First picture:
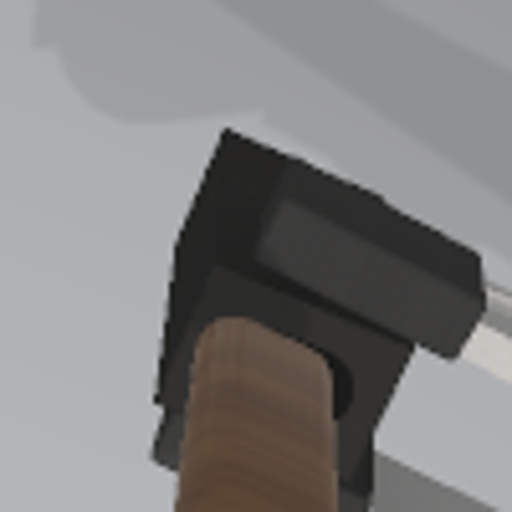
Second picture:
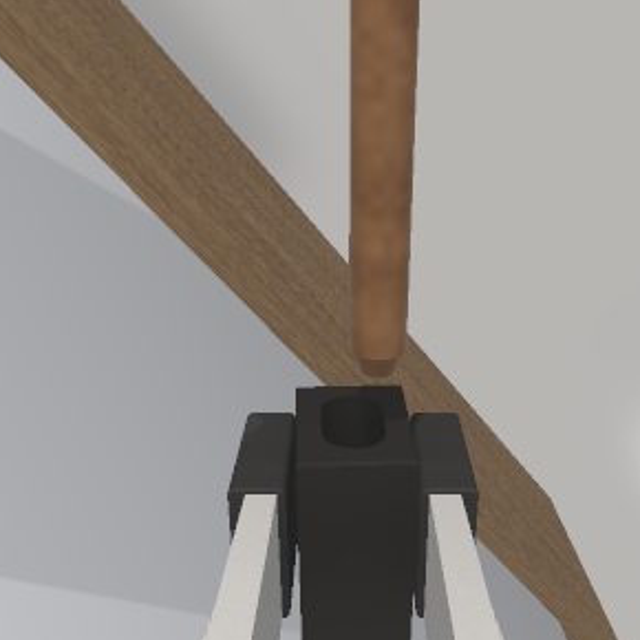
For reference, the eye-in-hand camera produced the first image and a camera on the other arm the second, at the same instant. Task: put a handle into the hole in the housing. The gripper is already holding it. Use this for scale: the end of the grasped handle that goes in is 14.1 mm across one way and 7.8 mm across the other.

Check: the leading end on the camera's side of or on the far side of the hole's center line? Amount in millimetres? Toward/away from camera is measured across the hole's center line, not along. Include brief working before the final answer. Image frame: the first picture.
The first picture: leading end at (264, 355), hole at (283, 378)
The second picture: leading end at (376, 364), hole at (352, 420)
Let g be the gap along the axis, d the offset away from the first picture's camera, and s the offset to the right in the first picture
s ≈ -2.0 mm
In the first picture it looks -2.3 mm out along the axis: 0.33 g + 0.94 d + 0.01 s = -2.3
In the second picture it looks 8.0 mm out along the axis: 0.87 g - 0.23 d - 0.43 s = 8.0
Solving: g = 6.9 mm, d = -4.9 mm
So: Camera's side, 4.9 mm

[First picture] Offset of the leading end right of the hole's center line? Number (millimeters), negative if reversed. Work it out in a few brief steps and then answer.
Leading end at (264, 355), hole at (283, 378)
Gap along the axis ≈ 6.9 mm
Pushed straight in, it lands at (264, 333)
Its miss has a component of 18.9 px left
Scale that way ≈ 9.63 px/mm
Offset = 18.9 / 9.63 = 2.0 mm
So: -2.0

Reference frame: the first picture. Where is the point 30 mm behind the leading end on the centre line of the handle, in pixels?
(259, 466)

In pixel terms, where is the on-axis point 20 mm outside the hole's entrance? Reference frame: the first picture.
(285, 449)

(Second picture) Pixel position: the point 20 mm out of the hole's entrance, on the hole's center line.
(353, 287)

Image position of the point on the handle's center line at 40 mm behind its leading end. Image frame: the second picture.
(382, 58)

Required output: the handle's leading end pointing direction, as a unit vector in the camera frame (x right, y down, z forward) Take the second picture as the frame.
[0.00, 0.87, 0.50]

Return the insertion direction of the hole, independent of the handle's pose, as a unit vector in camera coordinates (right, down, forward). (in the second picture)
[0.00, 0.86, 0.51]

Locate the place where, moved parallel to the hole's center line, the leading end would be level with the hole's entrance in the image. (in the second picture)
(375, 407)
